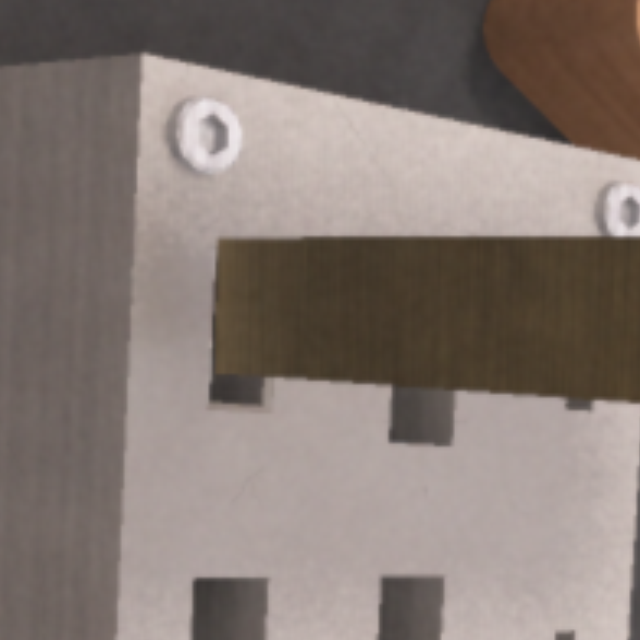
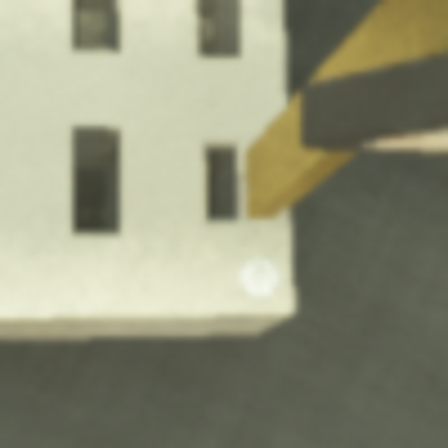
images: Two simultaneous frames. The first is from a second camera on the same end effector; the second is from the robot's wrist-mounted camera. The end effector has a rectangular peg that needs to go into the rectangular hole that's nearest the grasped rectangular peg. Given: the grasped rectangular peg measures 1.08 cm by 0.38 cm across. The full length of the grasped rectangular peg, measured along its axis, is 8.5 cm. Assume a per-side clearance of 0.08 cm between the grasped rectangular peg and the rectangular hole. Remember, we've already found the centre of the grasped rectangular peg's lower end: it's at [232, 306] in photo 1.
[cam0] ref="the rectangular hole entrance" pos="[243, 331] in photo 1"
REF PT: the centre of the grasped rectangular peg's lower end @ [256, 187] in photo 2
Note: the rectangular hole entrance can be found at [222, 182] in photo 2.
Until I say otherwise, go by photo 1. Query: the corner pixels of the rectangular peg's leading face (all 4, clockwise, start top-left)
[219, 245], [248, 248], [245, 366], [217, 365]
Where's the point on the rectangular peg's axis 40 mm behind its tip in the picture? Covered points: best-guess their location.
[556, 318]
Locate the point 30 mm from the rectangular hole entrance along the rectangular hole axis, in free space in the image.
[480, 342]
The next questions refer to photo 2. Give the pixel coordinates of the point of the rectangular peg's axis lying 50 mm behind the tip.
[357, 93]
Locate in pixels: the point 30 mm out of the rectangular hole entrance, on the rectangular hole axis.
[261, 132]
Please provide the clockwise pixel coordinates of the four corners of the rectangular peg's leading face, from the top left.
[246, 157], [262, 157], [266, 217], [250, 217]
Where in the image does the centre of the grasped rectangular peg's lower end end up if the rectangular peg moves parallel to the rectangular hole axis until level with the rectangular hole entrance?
[250, 193]
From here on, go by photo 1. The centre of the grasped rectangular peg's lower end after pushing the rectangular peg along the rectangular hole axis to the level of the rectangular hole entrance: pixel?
[199, 305]
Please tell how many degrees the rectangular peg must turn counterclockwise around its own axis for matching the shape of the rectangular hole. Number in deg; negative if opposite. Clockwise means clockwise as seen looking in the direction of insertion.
-2
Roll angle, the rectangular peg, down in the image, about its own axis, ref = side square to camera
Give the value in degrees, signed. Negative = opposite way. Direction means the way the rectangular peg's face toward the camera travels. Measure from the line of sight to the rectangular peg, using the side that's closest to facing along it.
-2
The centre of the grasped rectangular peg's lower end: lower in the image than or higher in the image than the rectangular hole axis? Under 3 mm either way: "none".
none
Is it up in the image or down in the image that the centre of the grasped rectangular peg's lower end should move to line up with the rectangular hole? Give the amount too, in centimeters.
down, 0.20 cm
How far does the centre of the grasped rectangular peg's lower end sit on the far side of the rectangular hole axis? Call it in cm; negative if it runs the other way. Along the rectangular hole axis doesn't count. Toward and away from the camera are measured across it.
-0.43
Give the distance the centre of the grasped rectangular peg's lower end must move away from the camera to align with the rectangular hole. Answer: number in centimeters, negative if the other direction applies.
0.43
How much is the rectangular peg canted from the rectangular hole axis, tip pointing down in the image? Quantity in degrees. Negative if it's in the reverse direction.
0
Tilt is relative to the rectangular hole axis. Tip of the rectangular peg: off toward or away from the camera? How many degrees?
Away, 2°
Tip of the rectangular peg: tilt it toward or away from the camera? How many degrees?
Toward, 2°
